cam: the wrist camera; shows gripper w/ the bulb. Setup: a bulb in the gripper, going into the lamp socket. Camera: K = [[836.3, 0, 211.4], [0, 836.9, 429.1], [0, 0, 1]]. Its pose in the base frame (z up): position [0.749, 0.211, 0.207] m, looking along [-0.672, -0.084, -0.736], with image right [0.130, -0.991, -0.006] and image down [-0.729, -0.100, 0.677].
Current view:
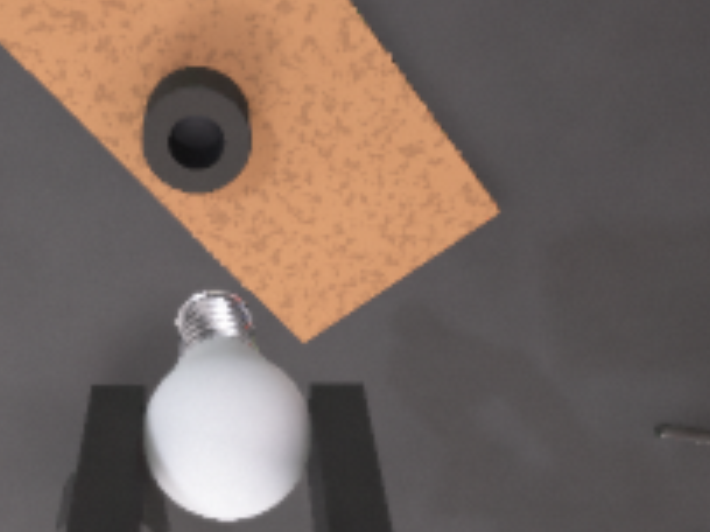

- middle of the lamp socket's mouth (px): (196, 143)
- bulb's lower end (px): (214, 318)
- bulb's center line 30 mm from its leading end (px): (229, 455)
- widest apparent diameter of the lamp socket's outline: 57 px
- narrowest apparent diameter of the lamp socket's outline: 55 px
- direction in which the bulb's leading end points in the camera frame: [-0.07, -0.71, 0.70]
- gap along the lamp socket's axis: 81.2 mm
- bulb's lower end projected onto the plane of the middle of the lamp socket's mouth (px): (215, 114)
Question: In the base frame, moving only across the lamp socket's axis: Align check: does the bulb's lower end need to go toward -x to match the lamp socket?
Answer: yes
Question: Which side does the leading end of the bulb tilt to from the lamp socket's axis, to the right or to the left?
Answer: left
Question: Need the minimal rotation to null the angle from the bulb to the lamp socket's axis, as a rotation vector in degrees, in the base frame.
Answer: [-5, 2, 0]
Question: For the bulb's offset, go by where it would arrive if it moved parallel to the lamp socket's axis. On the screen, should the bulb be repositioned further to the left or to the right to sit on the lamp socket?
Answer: It should be repositioned further to the left.
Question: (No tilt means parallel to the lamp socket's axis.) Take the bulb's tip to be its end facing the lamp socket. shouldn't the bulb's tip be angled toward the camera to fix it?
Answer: no
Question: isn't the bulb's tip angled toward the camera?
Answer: yes
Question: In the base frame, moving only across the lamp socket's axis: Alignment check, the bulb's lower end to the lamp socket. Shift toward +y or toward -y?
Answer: +y
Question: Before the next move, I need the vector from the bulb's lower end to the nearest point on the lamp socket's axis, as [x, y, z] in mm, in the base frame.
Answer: [-7.4, 3.5, 0.0]
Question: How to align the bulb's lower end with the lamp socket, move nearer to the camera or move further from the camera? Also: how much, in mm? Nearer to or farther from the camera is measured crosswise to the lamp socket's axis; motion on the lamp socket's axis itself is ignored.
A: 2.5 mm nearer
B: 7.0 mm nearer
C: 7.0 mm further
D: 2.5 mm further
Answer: C
